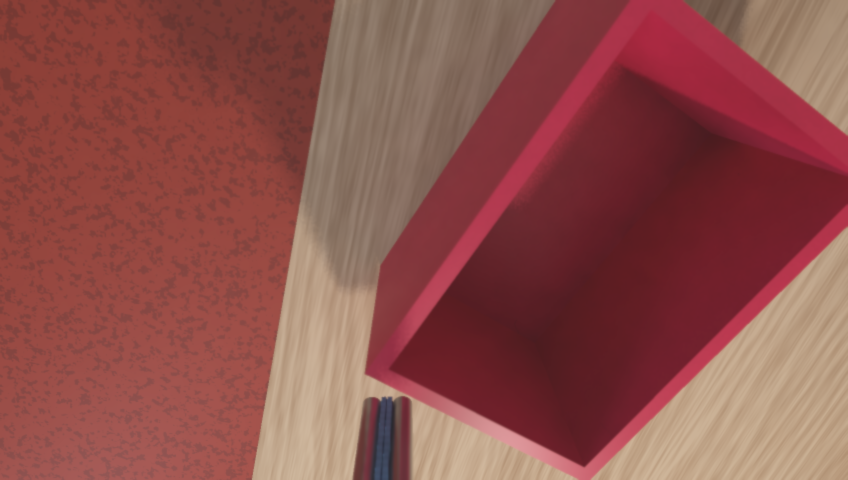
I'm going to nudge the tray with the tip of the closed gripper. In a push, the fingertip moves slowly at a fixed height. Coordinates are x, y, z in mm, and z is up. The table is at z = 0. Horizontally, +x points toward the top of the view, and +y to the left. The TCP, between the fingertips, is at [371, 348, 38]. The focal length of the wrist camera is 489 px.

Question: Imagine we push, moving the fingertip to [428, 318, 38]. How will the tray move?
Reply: It slides, and turns clockwise by about 20° (seen from above).

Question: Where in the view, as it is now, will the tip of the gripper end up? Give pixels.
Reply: [499, 247]

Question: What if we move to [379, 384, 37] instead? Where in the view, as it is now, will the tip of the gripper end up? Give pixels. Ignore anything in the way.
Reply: [262, 400]

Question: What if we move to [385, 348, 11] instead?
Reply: [391, 331]

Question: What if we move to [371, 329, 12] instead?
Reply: [447, 367]

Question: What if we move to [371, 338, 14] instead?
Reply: [421, 371]

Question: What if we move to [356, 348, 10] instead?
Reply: [393, 399]

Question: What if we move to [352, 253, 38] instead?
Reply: [692, 467]
